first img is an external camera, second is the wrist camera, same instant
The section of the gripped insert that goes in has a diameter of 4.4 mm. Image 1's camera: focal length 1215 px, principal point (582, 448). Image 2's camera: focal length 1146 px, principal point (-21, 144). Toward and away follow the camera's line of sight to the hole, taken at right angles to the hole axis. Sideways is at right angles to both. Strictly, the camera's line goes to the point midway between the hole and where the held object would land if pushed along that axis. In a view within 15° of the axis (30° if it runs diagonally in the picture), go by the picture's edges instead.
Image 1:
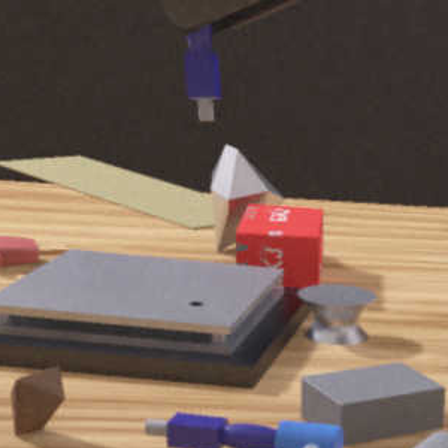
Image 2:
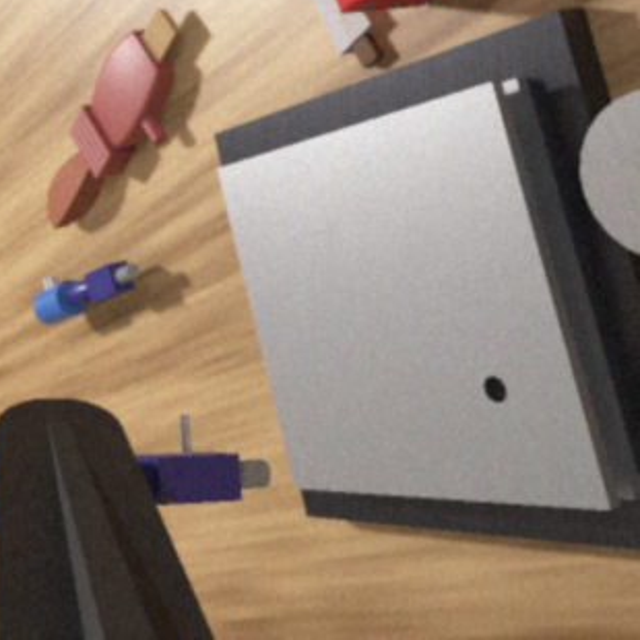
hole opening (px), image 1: (196, 303)
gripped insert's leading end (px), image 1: (206, 120)
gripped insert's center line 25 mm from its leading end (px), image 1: (199, 38)
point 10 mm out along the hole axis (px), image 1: (195, 275)
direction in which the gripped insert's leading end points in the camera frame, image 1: [0.03, 0.98, 0.19]
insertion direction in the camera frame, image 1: [-0.10, 0.92, 0.38]
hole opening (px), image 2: (495, 389)
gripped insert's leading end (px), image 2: (263, 473)
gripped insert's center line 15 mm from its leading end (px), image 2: (179, 477)
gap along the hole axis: 0.0610 m
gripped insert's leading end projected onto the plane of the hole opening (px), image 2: (515, 388)
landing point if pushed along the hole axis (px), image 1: (210, 305)
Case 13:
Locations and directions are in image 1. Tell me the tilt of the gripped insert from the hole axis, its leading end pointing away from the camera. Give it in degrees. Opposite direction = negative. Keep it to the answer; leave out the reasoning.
-13
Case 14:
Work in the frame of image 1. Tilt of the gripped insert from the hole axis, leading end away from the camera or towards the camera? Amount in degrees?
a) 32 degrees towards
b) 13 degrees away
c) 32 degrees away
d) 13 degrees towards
d
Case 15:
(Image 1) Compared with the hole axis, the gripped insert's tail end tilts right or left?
left
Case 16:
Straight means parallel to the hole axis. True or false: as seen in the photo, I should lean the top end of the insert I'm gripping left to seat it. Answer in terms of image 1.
False
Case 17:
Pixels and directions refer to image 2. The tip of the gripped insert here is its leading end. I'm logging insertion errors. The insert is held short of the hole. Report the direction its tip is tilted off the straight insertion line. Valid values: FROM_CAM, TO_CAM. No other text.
TO_CAM
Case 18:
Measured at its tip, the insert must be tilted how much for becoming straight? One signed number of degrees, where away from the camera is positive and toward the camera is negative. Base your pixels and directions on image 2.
+5°
